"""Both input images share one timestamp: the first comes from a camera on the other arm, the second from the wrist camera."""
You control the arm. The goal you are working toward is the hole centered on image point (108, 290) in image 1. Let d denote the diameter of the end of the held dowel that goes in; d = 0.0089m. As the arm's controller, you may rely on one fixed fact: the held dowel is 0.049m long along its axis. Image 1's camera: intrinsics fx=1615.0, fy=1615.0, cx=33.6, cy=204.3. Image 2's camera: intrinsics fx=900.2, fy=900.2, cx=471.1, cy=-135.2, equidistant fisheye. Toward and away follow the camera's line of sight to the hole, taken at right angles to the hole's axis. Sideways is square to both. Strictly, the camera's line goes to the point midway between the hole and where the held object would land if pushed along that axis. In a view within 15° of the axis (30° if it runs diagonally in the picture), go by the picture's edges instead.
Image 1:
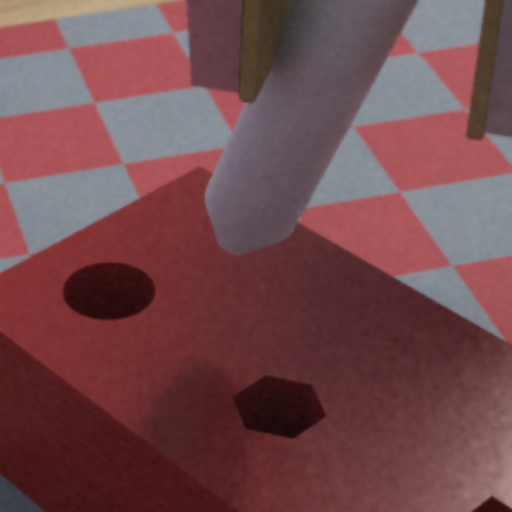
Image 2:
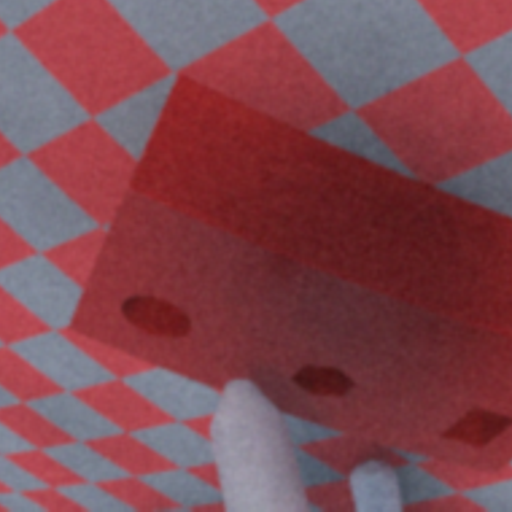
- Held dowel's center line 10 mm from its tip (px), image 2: [256, 461]
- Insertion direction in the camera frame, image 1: [0.05, 0.82, 0.57]
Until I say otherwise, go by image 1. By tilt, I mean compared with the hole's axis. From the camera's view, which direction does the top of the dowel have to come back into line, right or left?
Left
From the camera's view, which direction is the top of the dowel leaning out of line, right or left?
Right
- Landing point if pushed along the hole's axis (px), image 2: [252, 327]
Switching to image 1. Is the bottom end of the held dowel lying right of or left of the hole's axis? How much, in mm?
12.1 mm right
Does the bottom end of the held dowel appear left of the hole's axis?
No
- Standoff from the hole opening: 8.9 mm
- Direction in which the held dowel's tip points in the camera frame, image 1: [-0.20, 0.61, 0.77]
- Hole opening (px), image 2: [156, 317]
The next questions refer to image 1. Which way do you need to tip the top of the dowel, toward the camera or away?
away
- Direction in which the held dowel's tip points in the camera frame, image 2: [-0.32, -0.55, 0.78]
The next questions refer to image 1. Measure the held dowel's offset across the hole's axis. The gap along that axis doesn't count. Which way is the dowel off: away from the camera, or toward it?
toward
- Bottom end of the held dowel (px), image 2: [239, 385]
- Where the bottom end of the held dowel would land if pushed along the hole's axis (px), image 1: [232, 313]
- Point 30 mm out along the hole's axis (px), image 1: [101, 27]
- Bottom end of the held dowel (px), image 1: [233, 240]
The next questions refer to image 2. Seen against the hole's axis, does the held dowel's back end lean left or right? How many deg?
22 degrees right
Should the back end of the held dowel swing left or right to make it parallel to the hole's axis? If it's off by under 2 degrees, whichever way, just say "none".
Left
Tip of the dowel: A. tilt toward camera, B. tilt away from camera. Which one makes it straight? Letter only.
B
